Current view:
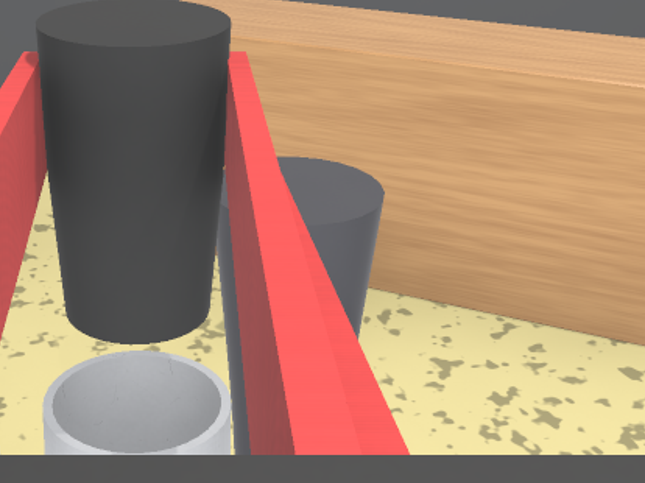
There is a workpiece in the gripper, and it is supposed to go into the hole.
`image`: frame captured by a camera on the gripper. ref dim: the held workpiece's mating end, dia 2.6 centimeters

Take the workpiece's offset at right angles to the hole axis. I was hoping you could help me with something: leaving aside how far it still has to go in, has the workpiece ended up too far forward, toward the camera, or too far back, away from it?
back

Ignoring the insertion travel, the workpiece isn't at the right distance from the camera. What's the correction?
Bring it closer to the camera.
